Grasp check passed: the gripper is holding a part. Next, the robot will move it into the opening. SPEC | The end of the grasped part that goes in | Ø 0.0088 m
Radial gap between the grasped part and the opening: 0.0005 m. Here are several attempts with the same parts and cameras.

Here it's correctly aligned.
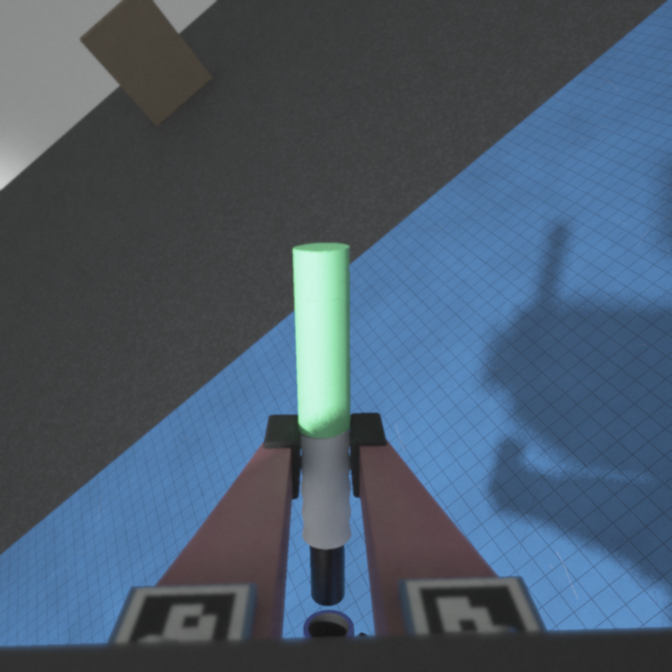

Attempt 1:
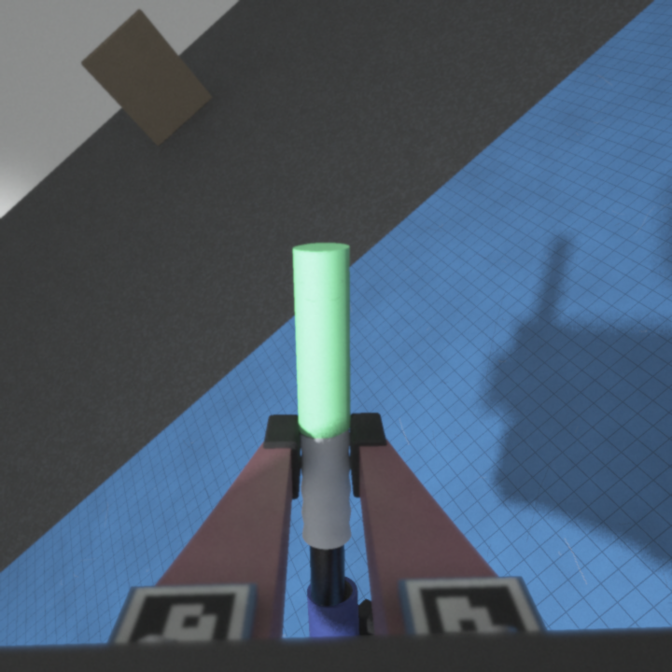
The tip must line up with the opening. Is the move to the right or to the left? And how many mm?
Right, 1.2 mm

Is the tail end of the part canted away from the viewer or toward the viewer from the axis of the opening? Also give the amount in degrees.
Toward, 2°

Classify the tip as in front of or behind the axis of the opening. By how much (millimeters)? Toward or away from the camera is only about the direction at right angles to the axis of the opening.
In front, 3.1 mm
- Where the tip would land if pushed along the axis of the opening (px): (328, 598)
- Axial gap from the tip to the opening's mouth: 1.2 mm
